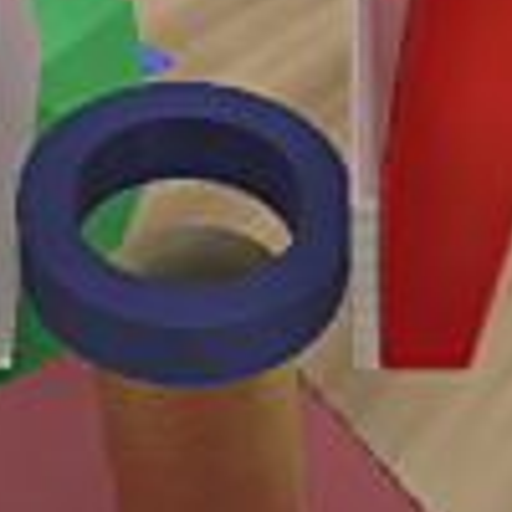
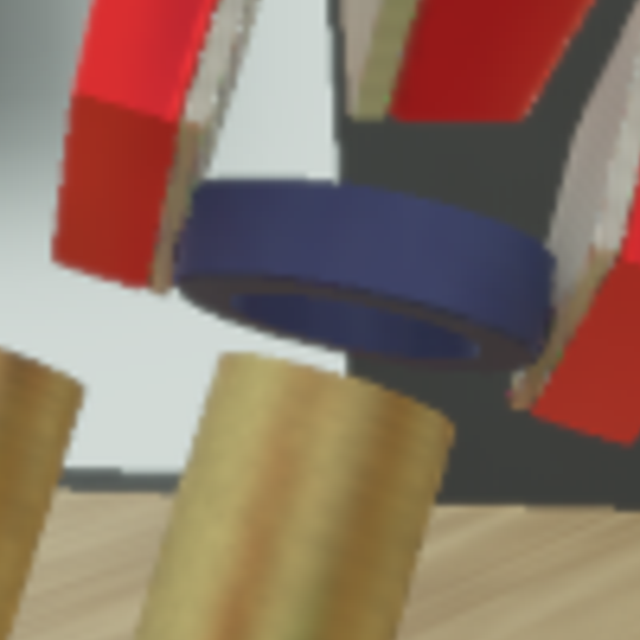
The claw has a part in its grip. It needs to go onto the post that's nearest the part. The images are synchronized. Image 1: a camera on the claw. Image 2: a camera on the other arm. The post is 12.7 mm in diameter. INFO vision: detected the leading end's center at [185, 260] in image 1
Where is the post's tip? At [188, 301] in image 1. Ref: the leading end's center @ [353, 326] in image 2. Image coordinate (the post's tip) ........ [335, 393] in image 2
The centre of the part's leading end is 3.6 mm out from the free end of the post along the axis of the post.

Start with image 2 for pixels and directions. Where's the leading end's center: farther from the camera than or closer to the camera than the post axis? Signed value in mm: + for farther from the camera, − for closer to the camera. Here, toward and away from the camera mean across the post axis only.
-0.1

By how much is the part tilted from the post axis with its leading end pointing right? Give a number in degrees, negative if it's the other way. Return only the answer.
5.6

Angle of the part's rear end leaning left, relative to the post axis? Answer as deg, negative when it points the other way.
5.6
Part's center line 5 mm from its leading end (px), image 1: [188, 201]
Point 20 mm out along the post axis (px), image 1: [163, 53]
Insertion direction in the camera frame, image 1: [0.00, 0.68, 0.74]
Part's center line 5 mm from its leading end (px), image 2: [370, 234]
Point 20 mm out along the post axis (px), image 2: [438, 37]
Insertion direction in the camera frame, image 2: [-0.31, 0.91, -0.26]
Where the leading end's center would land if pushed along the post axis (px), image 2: [334, 392]
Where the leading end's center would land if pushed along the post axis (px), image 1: [189, 300]
